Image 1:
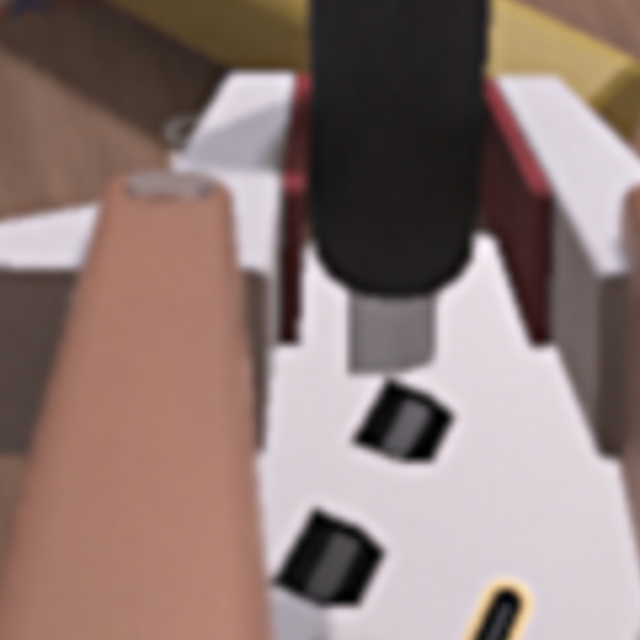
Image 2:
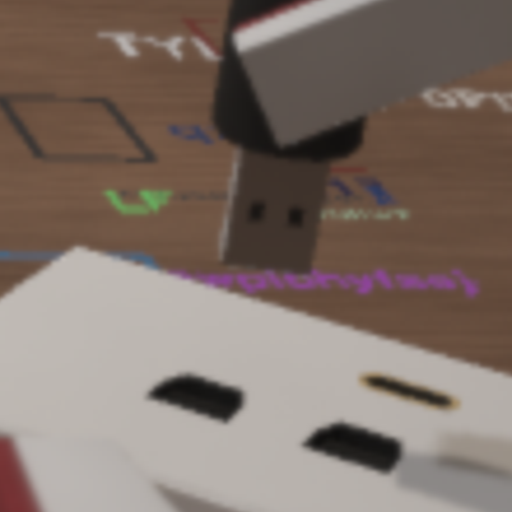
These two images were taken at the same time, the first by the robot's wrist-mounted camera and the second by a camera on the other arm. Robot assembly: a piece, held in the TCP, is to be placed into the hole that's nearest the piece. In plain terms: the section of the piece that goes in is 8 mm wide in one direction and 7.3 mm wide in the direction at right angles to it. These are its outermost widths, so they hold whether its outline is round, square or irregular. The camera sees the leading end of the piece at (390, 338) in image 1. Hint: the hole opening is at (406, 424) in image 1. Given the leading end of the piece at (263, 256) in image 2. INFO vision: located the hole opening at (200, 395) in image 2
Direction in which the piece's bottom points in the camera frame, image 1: [-0.01, 0.81, 0.58]
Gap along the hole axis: 16 mm
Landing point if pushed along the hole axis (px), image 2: (238, 409)
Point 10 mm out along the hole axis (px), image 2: (216, 298)
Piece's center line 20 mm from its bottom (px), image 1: (395, 168)
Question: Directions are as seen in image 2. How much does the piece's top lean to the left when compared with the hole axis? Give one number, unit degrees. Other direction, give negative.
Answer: -1
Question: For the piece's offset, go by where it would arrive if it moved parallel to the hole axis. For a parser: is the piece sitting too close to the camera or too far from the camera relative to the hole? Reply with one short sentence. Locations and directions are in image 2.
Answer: It is too close to the camera.
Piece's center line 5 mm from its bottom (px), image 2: (272, 206)
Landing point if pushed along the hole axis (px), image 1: (384, 455)
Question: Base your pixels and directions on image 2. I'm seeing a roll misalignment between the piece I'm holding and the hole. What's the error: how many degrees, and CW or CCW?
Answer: 25° CCW
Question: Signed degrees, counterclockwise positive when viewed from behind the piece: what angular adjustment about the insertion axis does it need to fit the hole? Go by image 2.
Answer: -25
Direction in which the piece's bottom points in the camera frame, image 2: [-0.11, 0.92, 0.36]
